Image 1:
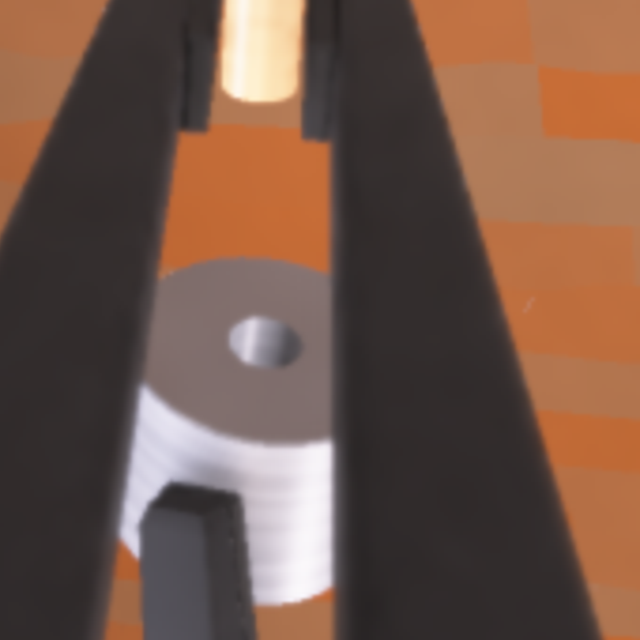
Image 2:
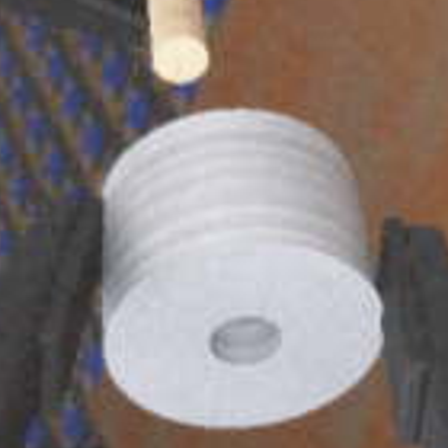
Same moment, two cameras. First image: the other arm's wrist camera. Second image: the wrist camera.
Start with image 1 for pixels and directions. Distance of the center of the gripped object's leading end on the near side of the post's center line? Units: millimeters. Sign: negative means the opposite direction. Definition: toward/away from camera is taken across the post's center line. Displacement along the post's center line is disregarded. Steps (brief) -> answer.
Image 1: leading end at [265, 342], post at [258, 83]
Image 2: leading end at [227, 204], post at [180, 60]
Let g be the gap along the axis, d the offset away from image 1's camera, and s the offset to the right in image 1
s ≈ 2.1 mm
In image 1 it looks 22.9 mm out along the axis: 0.89 g - 0.47 d = 22.9
In image 2 it looks 3.0 mm across the axis (right is positive): 0.81 d + 0.59 s = 3.0
Solving: g = 26.9 mm, d = 2.2 mm
Answer: -2.2
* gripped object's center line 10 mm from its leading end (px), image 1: [252, 430]
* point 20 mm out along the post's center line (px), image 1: [245, 288]
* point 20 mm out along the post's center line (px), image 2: [193, 168]
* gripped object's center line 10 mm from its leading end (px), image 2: [237, 279]
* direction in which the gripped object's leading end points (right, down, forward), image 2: [-0.11, -0.66, 0.74]
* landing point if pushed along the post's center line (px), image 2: [206, 53]
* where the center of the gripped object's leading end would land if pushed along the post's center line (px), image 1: [285, 73]
